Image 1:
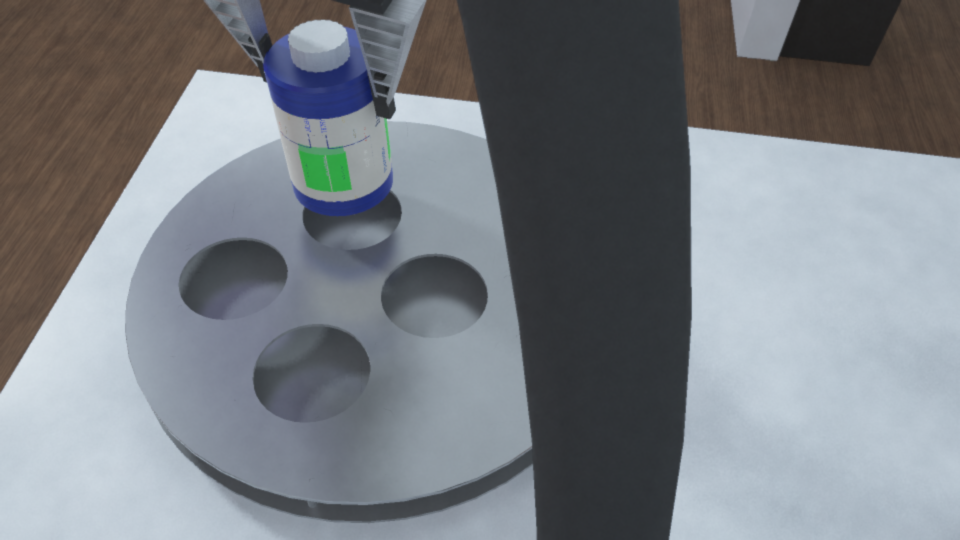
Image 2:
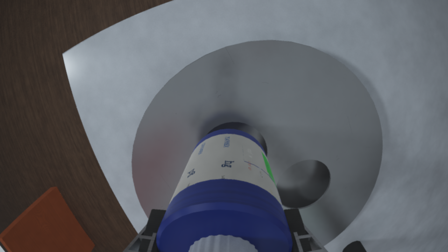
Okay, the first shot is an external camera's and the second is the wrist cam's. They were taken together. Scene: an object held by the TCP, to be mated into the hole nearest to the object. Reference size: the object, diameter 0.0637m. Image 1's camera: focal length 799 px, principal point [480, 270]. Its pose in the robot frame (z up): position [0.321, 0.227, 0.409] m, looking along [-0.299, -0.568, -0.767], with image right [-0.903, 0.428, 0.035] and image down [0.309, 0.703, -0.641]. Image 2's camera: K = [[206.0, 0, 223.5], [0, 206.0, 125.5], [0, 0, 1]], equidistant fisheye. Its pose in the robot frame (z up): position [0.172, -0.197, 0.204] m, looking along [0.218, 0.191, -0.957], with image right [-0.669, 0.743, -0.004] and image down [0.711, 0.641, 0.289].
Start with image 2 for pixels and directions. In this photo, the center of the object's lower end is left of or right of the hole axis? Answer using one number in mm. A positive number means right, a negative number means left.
-5
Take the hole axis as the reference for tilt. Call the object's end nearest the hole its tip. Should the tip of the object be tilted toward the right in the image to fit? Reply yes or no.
no
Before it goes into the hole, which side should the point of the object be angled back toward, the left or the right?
It should be angled back toward the left.
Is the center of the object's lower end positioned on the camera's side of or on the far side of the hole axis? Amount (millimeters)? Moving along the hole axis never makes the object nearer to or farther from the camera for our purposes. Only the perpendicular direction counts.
camera's side, 3 mm
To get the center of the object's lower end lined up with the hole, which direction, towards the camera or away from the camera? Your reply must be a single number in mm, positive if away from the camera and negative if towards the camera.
3
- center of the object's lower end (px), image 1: [343, 183]
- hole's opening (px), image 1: [352, 212]
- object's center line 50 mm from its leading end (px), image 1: [332, 121]
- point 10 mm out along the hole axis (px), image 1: [351, 202]
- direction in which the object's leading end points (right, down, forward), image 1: [0.00, 0.66, 0.76]
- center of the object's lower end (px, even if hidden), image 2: [228, 164]
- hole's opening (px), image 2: [233, 154]
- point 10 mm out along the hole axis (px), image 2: [234, 159]
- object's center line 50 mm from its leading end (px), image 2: [226, 199]
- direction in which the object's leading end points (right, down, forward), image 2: [0.05, -0.29, 0.96]
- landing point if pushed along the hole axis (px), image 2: [228, 152]
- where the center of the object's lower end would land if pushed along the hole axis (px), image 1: [347, 208]
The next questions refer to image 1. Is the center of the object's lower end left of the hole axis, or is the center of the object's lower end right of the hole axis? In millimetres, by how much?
left, 3 mm
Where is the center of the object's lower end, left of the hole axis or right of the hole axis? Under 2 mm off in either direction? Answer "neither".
left
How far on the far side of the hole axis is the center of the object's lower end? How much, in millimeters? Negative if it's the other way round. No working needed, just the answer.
5
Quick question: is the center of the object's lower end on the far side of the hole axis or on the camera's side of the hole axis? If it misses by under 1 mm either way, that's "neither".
far side
